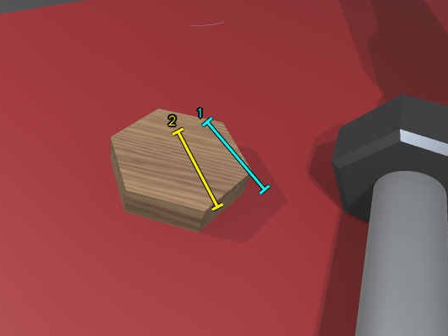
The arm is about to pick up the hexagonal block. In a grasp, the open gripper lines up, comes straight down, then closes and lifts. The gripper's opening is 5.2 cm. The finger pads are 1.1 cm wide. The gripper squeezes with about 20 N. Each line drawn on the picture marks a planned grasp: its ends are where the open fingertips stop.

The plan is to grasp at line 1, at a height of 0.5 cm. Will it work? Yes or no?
No
